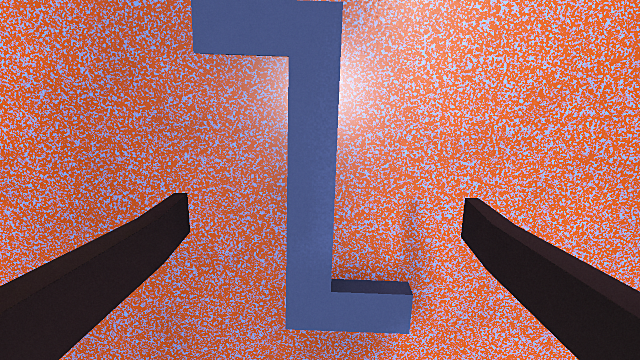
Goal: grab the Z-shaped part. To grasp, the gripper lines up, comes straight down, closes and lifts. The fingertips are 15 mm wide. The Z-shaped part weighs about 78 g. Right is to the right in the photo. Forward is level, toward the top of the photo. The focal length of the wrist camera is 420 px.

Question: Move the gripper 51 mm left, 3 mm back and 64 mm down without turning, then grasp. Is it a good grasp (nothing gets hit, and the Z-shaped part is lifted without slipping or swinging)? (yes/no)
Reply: no
